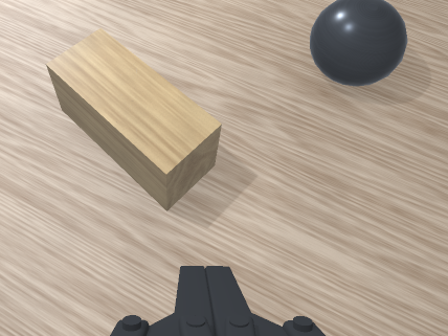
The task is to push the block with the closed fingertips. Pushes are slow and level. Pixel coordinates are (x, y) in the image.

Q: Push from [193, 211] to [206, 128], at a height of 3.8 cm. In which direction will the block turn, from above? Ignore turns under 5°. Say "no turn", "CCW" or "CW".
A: CCW

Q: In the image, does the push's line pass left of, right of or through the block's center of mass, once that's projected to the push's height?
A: Right of it

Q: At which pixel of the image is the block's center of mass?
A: [132, 116]

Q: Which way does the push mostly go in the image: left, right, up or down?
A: up
